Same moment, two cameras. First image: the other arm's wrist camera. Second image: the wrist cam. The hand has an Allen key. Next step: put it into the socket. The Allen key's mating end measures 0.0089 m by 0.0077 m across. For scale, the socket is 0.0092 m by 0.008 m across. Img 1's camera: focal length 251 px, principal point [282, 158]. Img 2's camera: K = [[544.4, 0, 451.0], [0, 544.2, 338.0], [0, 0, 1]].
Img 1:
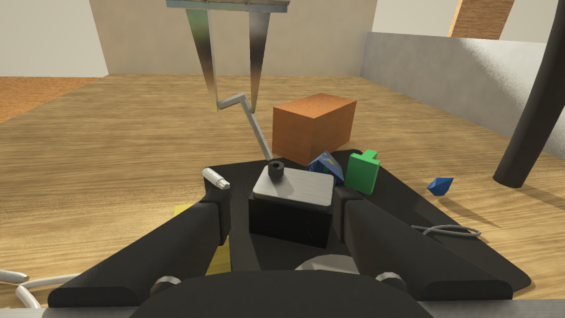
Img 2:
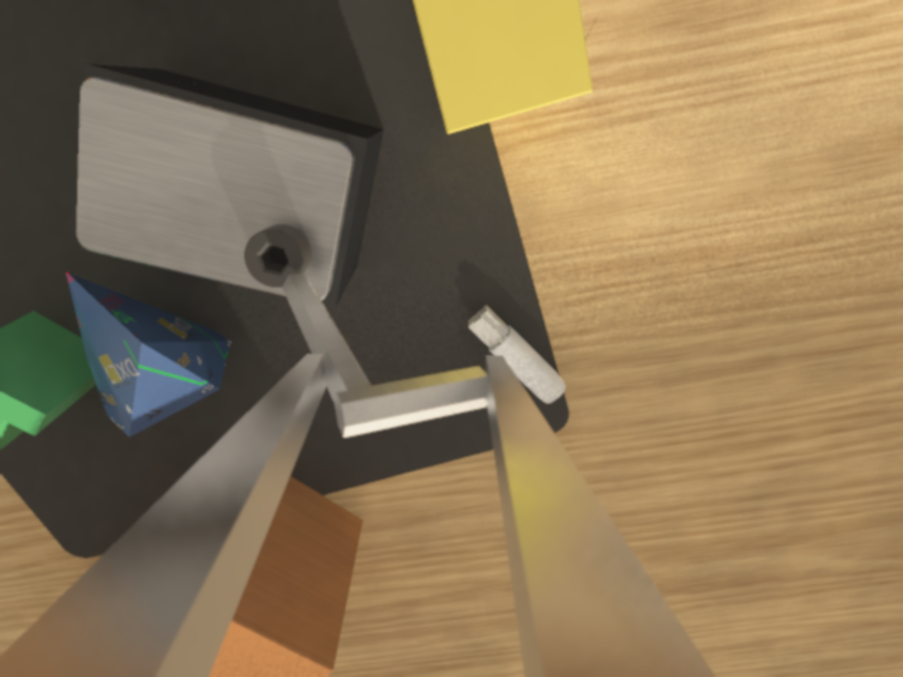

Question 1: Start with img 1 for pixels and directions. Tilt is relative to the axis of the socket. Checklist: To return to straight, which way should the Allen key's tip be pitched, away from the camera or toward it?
The tip should be pitched 7° away from the camera.

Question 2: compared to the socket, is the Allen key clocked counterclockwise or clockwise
counterclockwise

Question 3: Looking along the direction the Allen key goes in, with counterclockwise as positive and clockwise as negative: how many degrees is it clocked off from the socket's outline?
14°

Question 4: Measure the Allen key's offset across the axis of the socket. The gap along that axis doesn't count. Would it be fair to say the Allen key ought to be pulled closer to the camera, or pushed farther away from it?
pulled

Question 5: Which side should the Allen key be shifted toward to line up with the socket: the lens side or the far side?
the lens side

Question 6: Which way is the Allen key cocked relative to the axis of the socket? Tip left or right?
right

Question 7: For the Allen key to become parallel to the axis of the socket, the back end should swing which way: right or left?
right
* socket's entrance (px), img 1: [276, 165]
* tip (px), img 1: [269, 158]
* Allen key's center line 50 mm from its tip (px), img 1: [252, 120]
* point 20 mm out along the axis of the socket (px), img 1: [276, 150]
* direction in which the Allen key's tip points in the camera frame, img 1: [0.36, 0.83, 0.42]
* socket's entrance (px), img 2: [273, 259]
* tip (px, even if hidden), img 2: [296, 285]
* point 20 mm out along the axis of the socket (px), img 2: [254, 273]
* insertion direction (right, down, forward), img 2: [-0.03, -0.34, 0.94]
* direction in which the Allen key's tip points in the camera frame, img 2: [-0.40, -0.41, 0.82]
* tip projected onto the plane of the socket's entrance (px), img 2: [299, 282]
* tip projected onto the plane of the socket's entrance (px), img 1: [269, 161]

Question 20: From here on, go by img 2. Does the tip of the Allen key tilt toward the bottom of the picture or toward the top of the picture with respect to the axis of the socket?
up
